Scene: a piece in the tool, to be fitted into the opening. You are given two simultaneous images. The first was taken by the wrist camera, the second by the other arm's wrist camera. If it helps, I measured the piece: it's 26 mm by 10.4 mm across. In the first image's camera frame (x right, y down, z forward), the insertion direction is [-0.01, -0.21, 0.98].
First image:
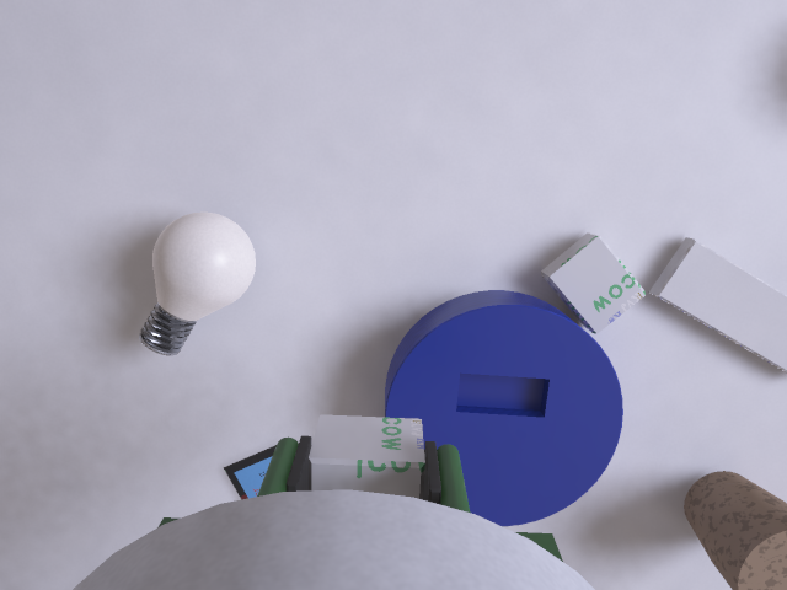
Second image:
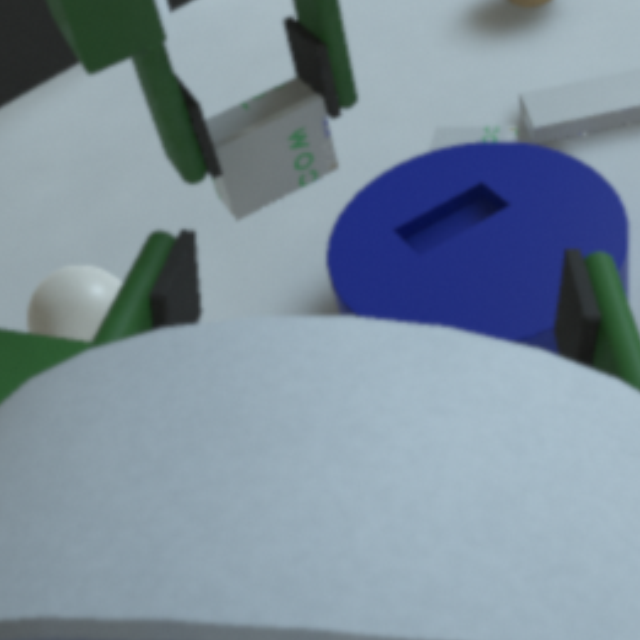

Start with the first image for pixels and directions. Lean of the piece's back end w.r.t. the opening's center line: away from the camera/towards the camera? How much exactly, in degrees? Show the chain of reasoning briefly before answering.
If it were straight, the piece would be seen about 26° from end-on
It's seen about 30° from end-on
Its back end leans 30 - 26 = 4° away from the camera, so its leading end points towards the camera
So: 4° away

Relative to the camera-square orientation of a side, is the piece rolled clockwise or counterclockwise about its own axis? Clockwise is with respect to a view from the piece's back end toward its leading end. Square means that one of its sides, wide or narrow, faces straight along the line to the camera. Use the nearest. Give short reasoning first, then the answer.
Across its leading end, its midline runs from (323, 431) to (416, 435)
Square to the camera, that would run from (323, 429) to (416, 437)
So it's rolled about 3° counterclockwise
So: counterclockwise

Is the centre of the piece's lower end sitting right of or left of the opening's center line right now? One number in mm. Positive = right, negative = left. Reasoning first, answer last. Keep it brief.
Leading end at (370, 433), opening at (502, 395)
Gap along the axis ≈ 33.7 mm
Pushed straight in, it lands at (373, 385)
Its miss has a component of 123.6 px left
Scale that way ≈ 3.14 px/mm
Offset = 123.6 / 3.14 = 39.4 mm
So: -39.4

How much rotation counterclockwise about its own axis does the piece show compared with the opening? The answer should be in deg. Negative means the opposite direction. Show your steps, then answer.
Across its leading end, its midline runs from (323, 431) to (416, 435)
Matched to the opening, that would run from (323, 430) to (416, 436)
So it's rolled about 2° counterclockwise
So: 2

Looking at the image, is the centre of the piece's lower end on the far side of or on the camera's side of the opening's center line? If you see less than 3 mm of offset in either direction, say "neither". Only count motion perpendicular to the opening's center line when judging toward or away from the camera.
camera's side

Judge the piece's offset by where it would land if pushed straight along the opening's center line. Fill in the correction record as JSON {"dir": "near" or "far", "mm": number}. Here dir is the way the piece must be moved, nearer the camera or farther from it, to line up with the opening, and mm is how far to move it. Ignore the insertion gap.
{"dir": "far", "mm": 12.8}

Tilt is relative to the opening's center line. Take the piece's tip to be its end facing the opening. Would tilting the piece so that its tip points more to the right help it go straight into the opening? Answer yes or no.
no

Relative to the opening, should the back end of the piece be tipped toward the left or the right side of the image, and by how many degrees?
Toward the right side, 2 degrees
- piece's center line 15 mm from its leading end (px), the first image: (367, 465)
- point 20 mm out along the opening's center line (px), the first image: (516, 422)
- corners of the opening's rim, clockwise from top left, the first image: (460, 373), (549, 379), (544, 417), (456, 411)
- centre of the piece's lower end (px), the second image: (278, 185)
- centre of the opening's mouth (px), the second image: (451, 217)
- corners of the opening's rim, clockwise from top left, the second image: (392, 229), (481, 181), (511, 204), (419, 256)
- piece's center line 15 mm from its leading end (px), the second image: (263, 133)
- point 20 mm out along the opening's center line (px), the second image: (441, 157)
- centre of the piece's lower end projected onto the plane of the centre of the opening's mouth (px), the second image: (311, 290)
